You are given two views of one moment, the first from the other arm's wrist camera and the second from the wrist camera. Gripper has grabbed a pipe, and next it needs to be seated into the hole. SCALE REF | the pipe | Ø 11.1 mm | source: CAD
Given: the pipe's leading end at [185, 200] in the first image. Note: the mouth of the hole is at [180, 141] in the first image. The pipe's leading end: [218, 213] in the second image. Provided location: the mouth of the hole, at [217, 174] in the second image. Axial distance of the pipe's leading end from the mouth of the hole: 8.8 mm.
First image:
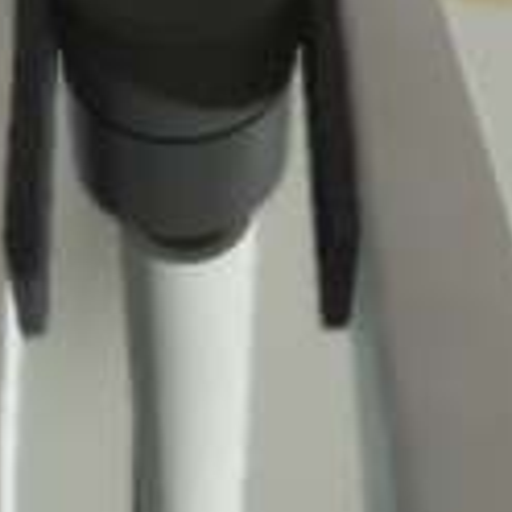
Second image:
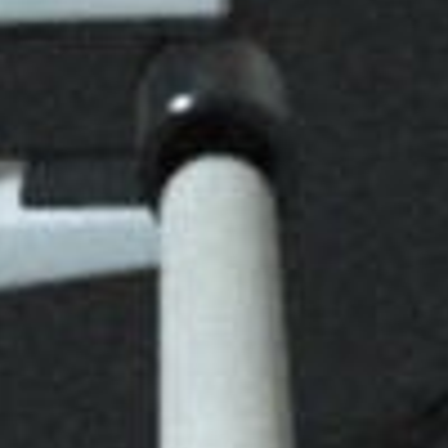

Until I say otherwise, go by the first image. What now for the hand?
It's lined up and straight, so push it straight in.
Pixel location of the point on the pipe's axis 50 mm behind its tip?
[189, 445]
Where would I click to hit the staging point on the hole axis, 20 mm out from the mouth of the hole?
[182, 266]
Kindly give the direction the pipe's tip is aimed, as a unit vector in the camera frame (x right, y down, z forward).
[0.00, -0.62, -0.78]
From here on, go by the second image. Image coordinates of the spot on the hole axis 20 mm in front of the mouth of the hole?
[220, 273]
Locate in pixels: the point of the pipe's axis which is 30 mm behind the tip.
[224, 376]
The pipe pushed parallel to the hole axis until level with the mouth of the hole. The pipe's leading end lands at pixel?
[216, 171]
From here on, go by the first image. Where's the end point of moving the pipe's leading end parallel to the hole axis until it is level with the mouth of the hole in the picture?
[184, 142]
